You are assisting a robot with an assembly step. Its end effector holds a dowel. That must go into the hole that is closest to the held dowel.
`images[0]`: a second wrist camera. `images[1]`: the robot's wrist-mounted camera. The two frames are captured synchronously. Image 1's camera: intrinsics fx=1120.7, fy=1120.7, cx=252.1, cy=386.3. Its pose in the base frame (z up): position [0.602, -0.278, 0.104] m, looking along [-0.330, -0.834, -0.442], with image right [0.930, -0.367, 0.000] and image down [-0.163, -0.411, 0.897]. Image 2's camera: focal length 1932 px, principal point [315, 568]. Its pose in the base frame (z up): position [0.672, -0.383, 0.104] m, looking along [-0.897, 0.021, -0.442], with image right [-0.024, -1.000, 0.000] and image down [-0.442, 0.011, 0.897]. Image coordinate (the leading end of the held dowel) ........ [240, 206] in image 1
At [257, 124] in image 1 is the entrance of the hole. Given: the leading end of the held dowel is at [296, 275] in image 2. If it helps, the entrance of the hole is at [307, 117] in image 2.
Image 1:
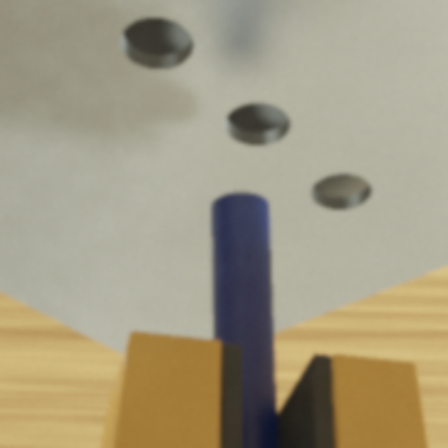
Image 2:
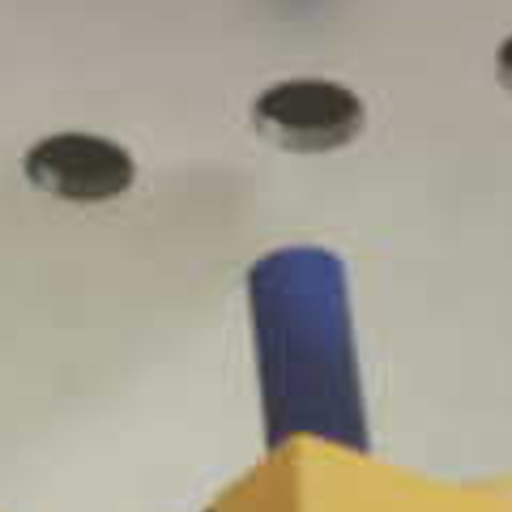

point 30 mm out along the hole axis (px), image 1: [257, 339]
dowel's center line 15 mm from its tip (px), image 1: [243, 323]
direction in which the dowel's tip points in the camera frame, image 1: [-0.03, -0.94, 0.34]
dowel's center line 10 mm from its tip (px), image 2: [311, 399]
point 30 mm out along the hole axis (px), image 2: [306, 486]
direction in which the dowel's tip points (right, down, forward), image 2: [-0.11, -0.90, 0.43]
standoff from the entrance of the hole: 12.3 mm
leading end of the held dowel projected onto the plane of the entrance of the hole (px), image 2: [296, 134]
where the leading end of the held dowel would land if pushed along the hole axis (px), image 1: [240, 124]

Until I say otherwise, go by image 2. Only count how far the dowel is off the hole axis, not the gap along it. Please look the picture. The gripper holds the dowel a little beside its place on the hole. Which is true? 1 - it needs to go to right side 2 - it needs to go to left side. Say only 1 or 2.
1

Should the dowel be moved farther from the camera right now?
No

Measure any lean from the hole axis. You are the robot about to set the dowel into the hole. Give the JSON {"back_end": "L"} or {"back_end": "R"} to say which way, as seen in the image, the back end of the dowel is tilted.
{"back_end": "R"}

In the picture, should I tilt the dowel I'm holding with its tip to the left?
No
